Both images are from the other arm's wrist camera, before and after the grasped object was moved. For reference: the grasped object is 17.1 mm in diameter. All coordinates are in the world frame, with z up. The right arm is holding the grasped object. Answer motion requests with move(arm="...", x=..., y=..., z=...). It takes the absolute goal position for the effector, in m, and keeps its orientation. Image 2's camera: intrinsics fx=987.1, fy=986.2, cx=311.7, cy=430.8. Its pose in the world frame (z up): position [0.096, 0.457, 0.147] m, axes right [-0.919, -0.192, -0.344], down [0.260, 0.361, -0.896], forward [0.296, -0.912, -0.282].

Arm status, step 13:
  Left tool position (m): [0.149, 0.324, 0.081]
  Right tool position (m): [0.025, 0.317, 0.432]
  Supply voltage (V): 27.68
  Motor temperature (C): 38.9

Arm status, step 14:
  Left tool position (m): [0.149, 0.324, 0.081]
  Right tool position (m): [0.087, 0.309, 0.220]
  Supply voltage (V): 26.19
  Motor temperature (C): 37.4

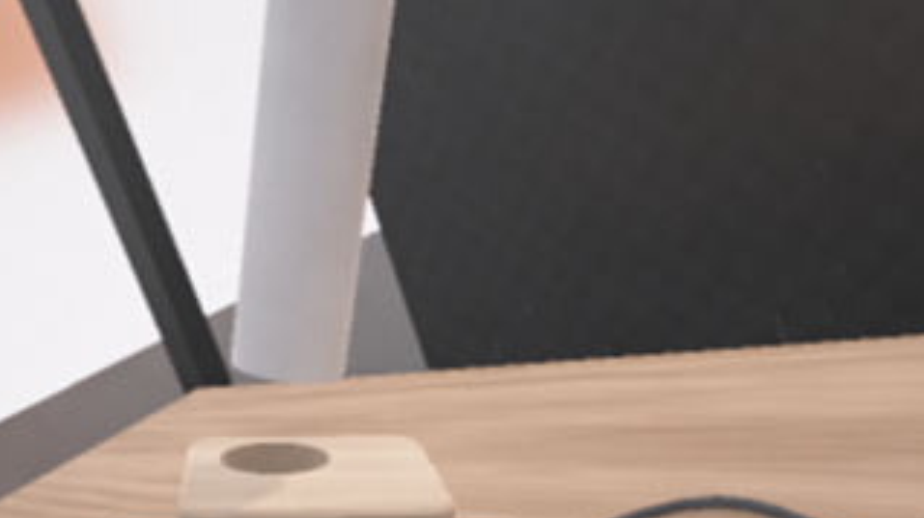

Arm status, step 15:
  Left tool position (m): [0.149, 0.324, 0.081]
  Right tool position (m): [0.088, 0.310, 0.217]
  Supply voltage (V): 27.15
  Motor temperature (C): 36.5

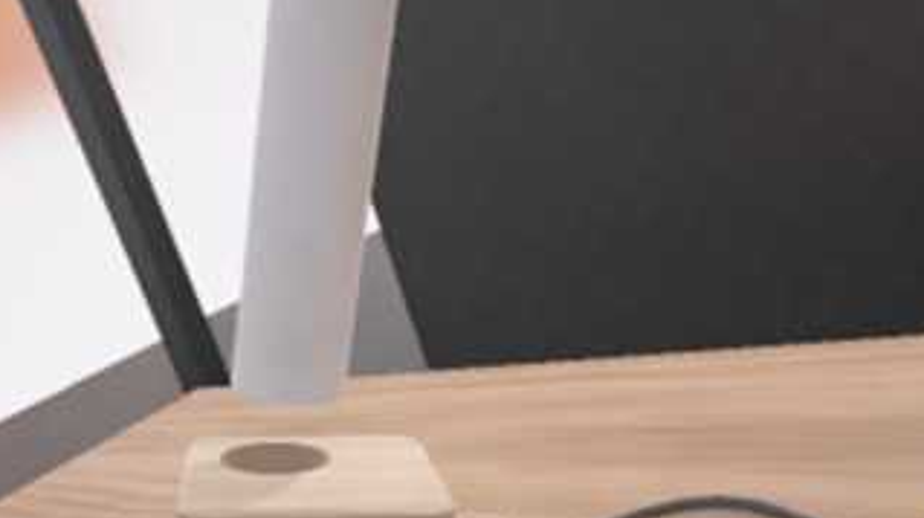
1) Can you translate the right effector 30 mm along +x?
move(arm="right", x=0.118, y=0.310, z=0.217)
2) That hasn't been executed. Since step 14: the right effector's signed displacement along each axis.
[0.001, 0.001, -0.003]
